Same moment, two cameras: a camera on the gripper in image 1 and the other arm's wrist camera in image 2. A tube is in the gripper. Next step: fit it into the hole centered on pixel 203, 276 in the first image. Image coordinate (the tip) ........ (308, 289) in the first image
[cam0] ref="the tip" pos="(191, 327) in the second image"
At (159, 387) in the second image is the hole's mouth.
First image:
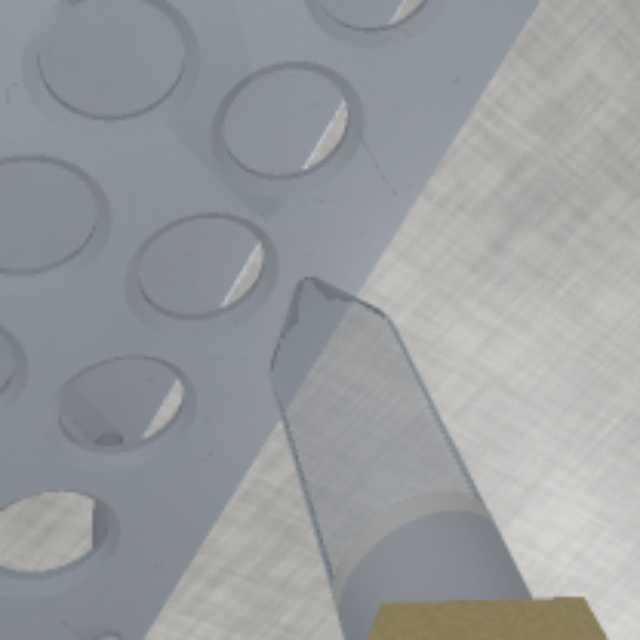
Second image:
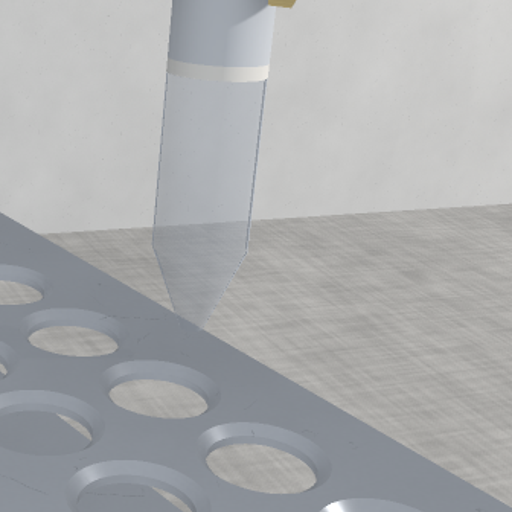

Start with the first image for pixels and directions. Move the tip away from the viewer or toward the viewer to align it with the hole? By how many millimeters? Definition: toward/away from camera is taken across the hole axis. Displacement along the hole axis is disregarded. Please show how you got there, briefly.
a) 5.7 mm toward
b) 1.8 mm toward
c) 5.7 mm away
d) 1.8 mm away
The first image: tip at (308, 289), hole at (203, 276)
The second image: tip at (191, 327), hole at (159, 387)
Let g be the gap along the axis, d the offset away from the first image's camera, and s the offset to the right in the first image
s ≈ 13.0 mm
In the first image it looks 4.3 mm out along the axis: 0.61 g + 0.79 d - 0.06 s = 4.3
In the second image it looks 11.0 mm out along the axis: 0.89 g - 0.08 d + 0.45 s = 11.0
Solving: g = 6.0 mm, d = 1.8 mm
Final answer: b
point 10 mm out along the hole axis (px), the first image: (209, 327)
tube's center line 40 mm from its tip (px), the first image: (405, 535)
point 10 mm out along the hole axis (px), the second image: (166, 332)
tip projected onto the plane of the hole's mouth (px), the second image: (186, 358)
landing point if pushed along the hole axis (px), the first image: (300, 261)
